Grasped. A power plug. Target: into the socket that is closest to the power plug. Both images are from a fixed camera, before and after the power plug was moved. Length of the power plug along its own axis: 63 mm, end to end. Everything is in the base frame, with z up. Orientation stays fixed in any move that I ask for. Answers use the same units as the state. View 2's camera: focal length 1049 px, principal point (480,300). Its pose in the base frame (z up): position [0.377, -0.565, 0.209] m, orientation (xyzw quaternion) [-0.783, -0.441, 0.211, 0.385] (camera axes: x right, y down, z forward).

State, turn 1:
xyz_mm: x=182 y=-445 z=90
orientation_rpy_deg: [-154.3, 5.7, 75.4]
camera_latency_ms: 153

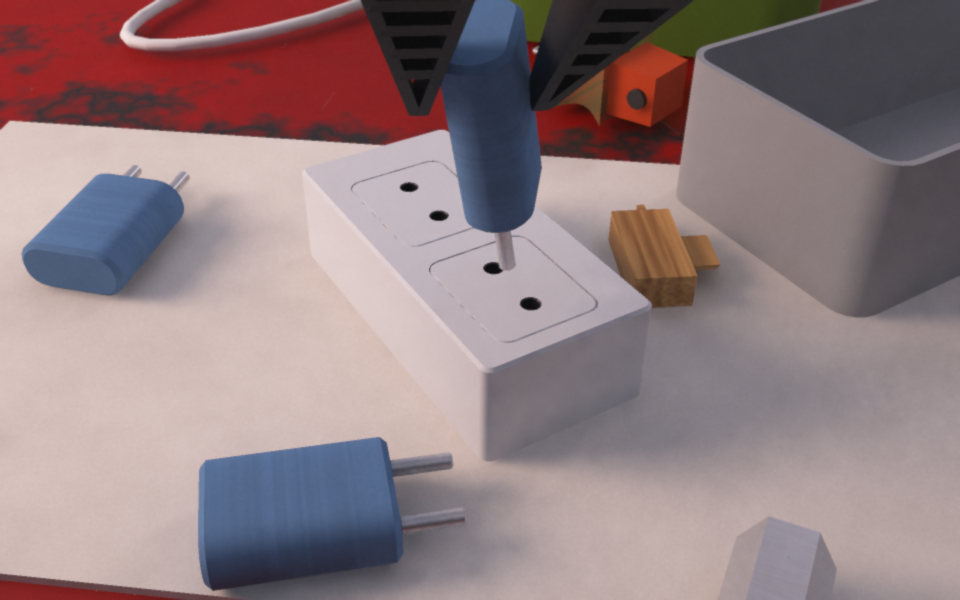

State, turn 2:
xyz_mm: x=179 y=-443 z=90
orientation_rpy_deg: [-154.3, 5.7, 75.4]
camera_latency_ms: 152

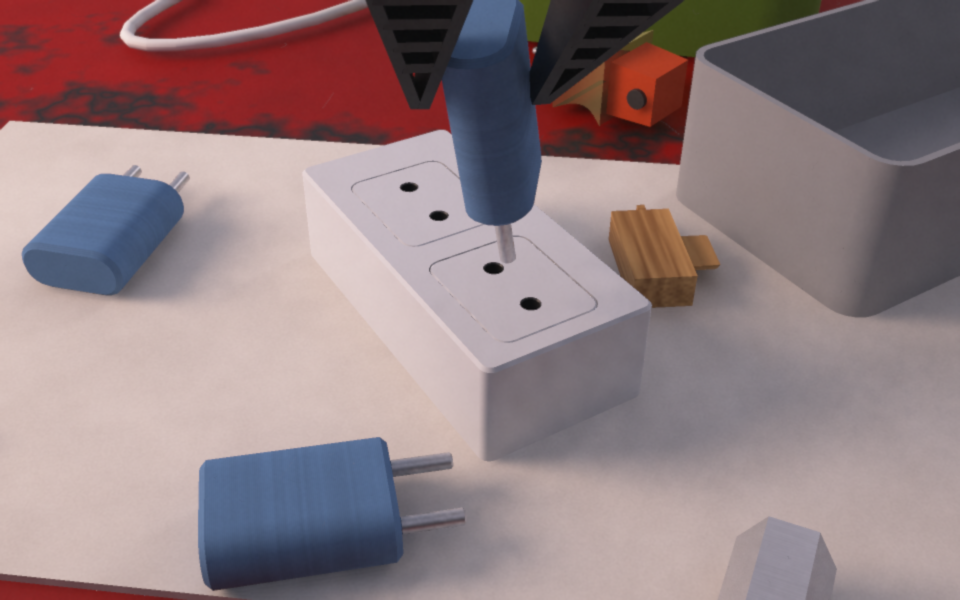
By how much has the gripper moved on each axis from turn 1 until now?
x=-3 y=2 z=0
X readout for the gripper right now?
179 mm
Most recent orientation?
[-154.3, 5.7, 75.4]
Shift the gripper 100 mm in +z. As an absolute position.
x=179 y=-443 z=190
